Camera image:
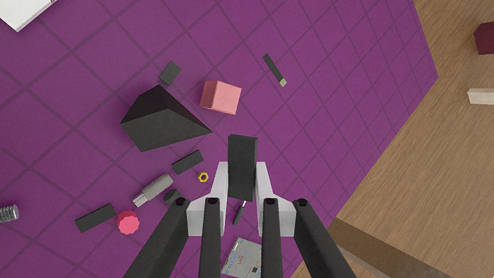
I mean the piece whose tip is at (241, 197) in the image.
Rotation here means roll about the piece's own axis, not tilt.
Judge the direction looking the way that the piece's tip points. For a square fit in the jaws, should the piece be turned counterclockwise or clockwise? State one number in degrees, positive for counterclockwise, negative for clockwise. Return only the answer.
19
